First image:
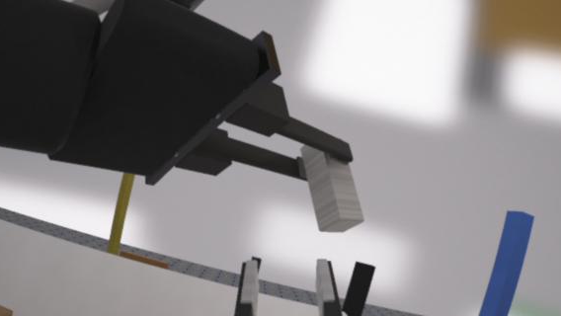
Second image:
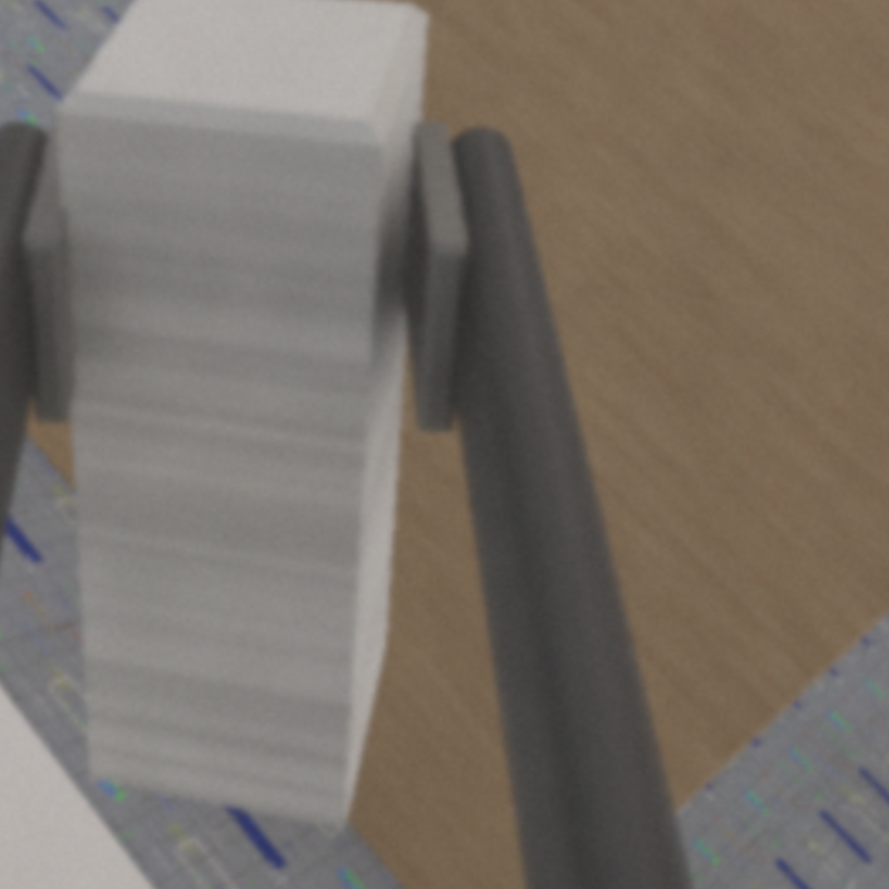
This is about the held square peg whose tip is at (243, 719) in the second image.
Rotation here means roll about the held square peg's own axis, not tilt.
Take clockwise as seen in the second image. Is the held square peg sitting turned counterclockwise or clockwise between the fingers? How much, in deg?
12 degrees clockwise
